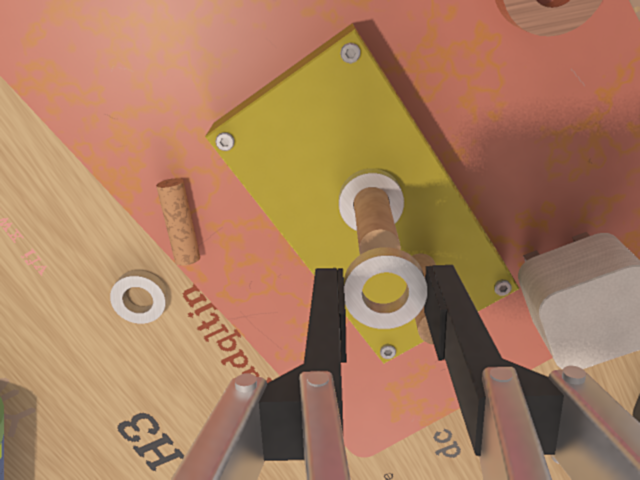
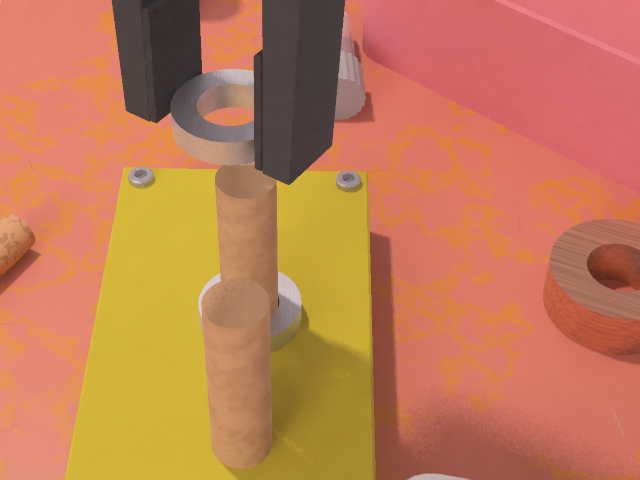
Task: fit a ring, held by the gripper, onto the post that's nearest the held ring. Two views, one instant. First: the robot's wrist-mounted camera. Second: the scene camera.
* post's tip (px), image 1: (379, 248)
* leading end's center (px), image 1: (383, 283)
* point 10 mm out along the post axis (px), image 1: (382, 262)
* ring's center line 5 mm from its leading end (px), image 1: (385, 291)
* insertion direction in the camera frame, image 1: [0.00, -0.43, 0.90]
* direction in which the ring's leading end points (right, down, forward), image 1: [0.01, -0.42, 0.91]
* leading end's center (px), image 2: (232, 128)
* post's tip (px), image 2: (245, 177)
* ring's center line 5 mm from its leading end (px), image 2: (231, 108)
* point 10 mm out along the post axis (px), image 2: (244, 141)
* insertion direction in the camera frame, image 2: [-0.02, 0.72, 0.70]
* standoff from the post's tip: 16 mm
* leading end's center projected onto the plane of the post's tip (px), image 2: (234, 187)
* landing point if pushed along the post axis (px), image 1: (379, 259)
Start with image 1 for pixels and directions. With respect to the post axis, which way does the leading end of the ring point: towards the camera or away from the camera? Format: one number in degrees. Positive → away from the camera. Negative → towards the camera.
1
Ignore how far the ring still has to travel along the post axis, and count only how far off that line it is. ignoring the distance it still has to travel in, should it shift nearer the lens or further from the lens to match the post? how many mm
nearer the lens, 4 mm
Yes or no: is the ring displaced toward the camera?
No
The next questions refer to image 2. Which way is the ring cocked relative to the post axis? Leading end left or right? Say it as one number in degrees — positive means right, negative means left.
0
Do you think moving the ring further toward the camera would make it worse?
Yes
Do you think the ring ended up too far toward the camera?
Yes
